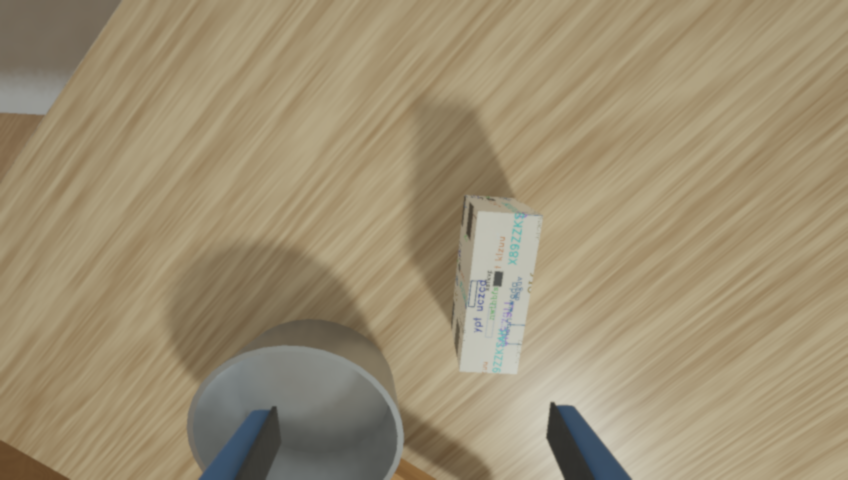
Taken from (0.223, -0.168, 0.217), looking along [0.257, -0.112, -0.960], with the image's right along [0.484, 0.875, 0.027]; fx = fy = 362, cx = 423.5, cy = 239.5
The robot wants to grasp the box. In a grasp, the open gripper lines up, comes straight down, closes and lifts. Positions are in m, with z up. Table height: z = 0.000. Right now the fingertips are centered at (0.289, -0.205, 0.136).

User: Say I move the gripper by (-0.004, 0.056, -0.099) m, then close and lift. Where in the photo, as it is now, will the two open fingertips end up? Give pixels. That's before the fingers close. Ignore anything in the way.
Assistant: (435, 225) and (576, 225)

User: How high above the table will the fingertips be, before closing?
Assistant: 0.037 m

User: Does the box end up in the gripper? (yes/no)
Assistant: yes
